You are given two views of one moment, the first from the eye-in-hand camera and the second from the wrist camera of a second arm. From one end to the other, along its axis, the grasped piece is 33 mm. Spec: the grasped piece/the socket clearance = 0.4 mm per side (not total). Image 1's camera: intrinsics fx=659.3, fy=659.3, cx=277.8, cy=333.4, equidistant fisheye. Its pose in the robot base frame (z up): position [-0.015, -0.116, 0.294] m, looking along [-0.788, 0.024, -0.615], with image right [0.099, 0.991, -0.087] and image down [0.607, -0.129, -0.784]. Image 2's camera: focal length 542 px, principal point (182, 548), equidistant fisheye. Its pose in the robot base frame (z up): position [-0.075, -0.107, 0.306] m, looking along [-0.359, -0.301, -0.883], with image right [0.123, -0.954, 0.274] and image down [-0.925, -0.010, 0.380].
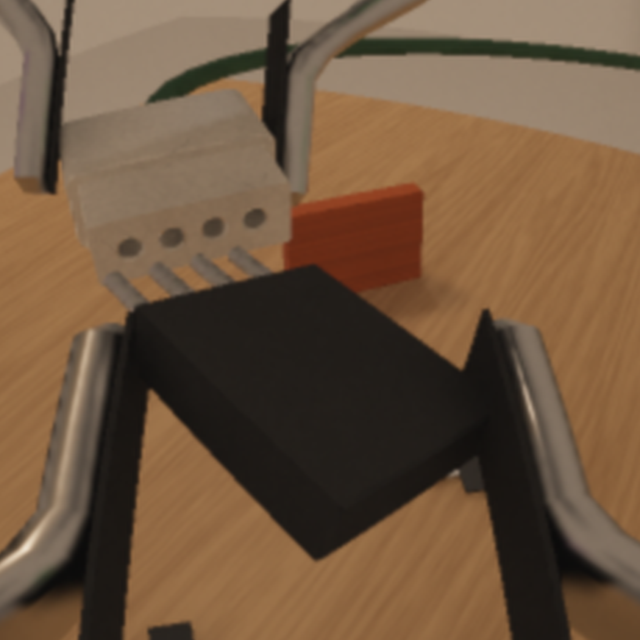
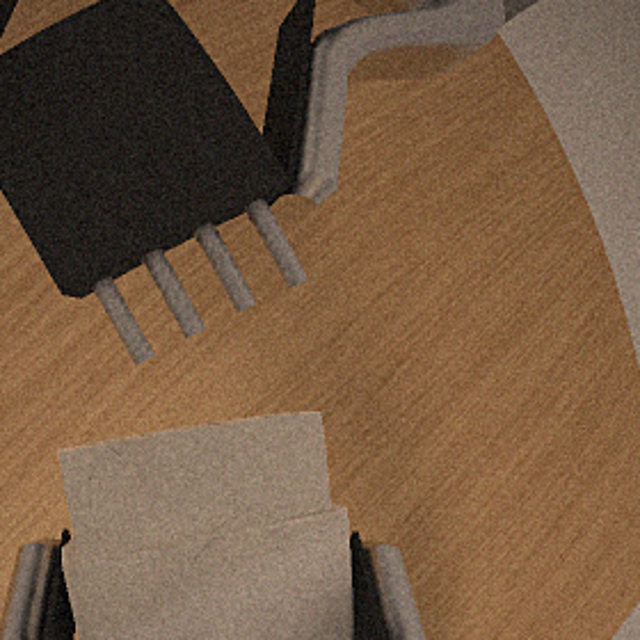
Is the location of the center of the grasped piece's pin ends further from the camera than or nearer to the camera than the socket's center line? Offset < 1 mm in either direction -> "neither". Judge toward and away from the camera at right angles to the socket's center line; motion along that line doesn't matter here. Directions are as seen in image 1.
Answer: Nearer

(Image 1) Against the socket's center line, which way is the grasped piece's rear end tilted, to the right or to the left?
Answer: Right

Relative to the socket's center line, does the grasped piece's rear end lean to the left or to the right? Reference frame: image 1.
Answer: Right

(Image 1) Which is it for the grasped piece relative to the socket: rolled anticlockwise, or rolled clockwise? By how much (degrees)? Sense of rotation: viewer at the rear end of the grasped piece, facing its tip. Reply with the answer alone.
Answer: Clockwise, 19 degrees

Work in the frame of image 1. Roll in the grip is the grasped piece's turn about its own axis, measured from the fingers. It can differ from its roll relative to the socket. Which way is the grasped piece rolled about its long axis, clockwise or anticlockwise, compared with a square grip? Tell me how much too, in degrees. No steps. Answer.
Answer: Clockwise, 17 degrees
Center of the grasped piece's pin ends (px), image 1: (177, 266)
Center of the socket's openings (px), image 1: (193, 234)
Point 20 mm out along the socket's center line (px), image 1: (245, 356)
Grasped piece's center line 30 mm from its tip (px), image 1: (395, 452)
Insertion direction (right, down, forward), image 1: [-0.34, -0.69, 0.64]
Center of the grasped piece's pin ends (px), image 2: (221, 320)
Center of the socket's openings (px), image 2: (186, 428)
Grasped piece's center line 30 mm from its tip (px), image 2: (65, 62)
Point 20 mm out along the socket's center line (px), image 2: (154, 226)
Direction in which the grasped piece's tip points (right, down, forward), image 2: [0.47, 0.82, 0.33]
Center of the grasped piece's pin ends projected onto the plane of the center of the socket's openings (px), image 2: (237, 422)
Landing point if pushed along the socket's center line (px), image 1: (158, 215)

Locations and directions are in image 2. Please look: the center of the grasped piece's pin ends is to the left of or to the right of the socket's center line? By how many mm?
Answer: Right, 4.6 mm

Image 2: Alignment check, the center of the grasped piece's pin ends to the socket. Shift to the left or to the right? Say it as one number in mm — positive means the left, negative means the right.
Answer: 4.6

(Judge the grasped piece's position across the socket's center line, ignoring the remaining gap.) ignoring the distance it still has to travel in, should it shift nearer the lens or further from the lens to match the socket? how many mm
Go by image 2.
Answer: further from the lens, 2.7 mm
